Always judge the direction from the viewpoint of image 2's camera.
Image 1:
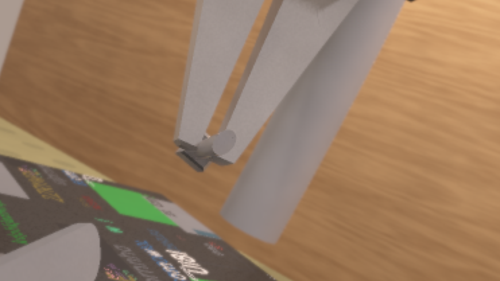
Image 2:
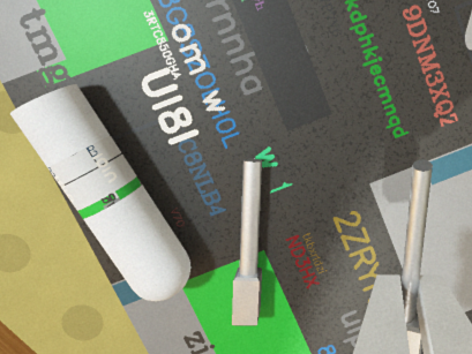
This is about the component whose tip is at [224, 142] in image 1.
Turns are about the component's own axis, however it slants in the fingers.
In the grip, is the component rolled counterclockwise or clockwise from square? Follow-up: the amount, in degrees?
clockwise, 17°
